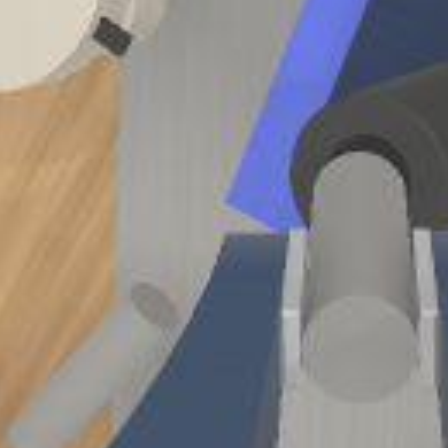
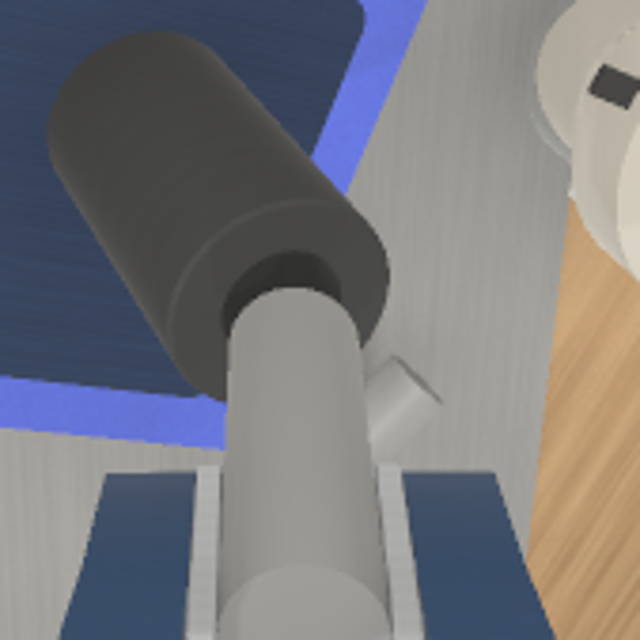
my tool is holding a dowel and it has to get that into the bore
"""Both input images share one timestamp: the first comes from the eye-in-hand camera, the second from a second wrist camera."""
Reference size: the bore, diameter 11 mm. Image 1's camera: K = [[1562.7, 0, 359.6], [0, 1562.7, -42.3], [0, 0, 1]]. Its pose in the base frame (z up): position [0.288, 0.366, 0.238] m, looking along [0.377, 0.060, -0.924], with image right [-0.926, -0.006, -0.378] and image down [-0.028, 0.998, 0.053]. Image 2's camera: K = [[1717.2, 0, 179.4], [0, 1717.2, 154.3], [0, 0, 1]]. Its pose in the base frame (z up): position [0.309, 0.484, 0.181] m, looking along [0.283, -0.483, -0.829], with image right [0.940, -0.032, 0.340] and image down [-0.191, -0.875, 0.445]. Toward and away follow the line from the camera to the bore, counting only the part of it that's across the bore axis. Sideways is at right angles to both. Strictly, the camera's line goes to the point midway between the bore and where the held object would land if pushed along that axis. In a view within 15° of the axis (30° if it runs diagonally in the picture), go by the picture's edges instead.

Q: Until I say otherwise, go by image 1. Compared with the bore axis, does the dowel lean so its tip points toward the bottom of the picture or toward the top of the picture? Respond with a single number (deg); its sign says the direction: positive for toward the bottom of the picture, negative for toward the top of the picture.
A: -18
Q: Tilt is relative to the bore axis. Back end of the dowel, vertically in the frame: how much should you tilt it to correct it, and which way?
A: 18°, up
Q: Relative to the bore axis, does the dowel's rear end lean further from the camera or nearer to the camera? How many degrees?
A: nearer, 16°
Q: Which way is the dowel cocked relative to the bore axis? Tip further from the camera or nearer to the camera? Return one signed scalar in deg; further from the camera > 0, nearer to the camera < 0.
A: 16
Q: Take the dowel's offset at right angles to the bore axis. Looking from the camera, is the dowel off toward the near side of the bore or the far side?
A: Near side
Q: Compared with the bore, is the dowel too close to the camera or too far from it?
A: Too close
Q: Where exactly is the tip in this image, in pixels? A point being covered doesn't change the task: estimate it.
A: (359, 195)
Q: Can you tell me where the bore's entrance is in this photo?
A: (367, 180)
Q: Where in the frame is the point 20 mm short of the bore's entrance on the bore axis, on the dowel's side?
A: (296, 215)
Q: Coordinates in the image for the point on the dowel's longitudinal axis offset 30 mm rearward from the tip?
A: (359, 308)
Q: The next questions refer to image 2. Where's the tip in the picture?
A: (294, 346)
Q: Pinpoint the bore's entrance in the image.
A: (282, 307)
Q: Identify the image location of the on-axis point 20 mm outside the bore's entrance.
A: (386, 447)
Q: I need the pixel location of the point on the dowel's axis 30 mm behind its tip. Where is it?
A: (300, 557)
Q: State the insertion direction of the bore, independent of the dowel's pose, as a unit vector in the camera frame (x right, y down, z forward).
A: [-0.34, -0.44, 0.83]
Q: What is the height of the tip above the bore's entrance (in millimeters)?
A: 6 mm
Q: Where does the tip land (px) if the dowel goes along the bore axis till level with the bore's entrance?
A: (265, 307)
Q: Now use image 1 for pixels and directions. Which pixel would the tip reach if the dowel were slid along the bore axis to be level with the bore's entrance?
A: (379, 185)
